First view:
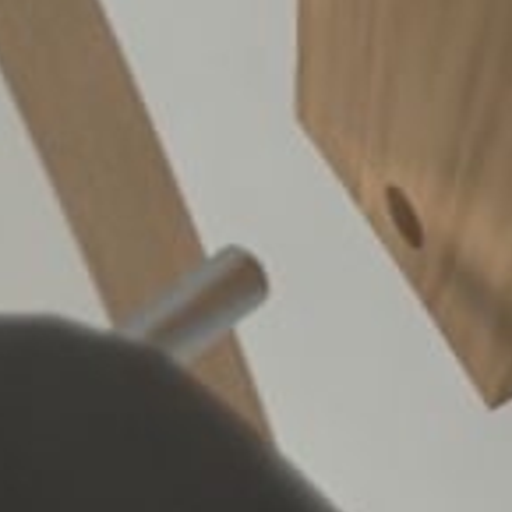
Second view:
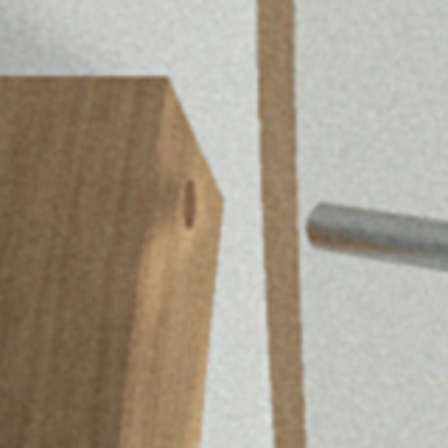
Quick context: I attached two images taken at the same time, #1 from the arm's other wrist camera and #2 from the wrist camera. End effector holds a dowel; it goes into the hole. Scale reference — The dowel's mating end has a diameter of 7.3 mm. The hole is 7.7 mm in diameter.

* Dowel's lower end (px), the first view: [250, 270]
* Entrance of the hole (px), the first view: [404, 217]
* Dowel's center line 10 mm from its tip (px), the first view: [184, 319]
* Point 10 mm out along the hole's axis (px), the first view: [328, 256]
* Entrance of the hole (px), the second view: [190, 205]
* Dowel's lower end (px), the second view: [314, 225]
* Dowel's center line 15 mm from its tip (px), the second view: [407, 240]
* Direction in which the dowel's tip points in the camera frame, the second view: [-0.93, -0.13, 0.35]
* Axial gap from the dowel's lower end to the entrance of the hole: 18.8 mm
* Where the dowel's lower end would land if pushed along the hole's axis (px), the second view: [191, 221]
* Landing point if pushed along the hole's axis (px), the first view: [396, 195]

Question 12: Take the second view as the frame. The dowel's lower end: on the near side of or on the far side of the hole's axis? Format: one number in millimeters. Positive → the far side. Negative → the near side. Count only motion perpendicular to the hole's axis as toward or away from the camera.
1.0

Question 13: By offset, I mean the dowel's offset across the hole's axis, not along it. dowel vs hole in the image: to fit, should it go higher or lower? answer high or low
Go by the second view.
high

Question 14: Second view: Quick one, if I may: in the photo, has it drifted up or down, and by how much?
Down, 2.4 mm

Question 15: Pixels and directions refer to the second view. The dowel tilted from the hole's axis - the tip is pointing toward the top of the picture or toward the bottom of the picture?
Up

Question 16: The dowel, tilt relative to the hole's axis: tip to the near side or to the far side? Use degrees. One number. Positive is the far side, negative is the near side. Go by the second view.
19

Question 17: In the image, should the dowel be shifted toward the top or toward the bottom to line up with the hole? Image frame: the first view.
Toward the bottom
